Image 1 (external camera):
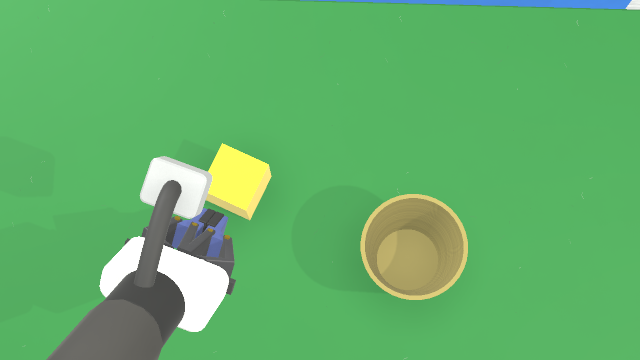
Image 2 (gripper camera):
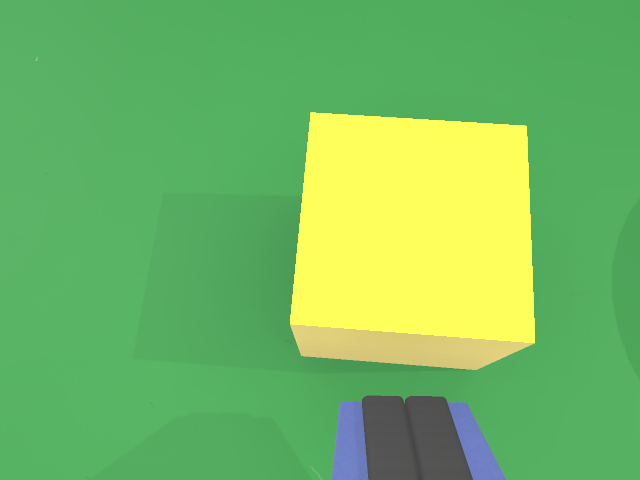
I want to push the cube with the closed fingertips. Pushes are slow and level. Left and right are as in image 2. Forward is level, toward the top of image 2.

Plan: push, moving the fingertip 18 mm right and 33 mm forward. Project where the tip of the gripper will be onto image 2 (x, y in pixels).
[480, 279]

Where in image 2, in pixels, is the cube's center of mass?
[401, 253]

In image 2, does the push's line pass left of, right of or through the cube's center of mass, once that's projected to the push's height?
Right of it

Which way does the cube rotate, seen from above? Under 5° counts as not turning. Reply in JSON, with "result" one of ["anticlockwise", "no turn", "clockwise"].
{"result": "anticlockwise"}
